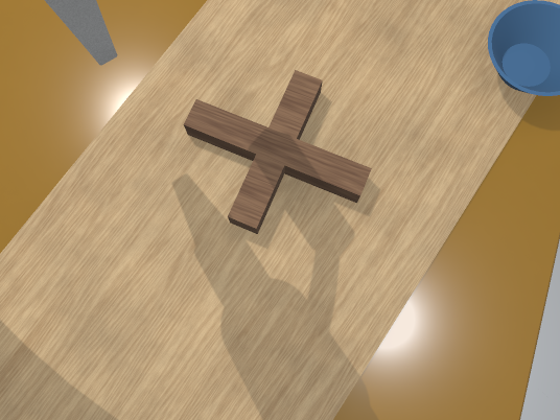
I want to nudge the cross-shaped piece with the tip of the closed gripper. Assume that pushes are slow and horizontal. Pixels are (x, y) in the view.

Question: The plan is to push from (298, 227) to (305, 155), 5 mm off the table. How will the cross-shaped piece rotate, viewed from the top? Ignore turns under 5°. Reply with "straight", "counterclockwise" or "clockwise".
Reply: counterclockwise
